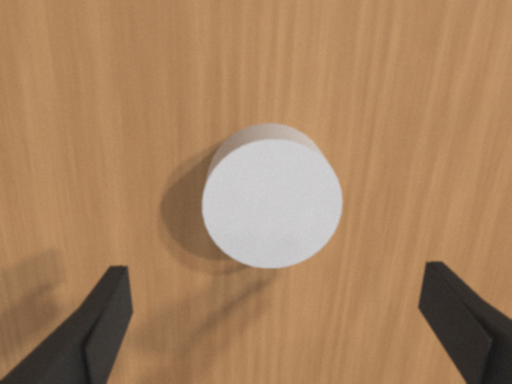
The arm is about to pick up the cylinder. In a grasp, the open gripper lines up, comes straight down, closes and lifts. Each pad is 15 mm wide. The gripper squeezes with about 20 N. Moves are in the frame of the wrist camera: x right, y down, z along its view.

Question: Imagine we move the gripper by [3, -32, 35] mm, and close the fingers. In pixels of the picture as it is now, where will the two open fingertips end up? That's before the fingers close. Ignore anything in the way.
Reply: [167, 175] and [390, 174]

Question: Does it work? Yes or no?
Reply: Yes

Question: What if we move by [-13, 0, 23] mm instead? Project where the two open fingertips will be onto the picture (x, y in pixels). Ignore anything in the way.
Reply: [114, 272] and [356, 269]

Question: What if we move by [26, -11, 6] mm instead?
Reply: [227, 246] and [500, 243]

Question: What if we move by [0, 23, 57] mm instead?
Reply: [172, 313] and [367, 310]
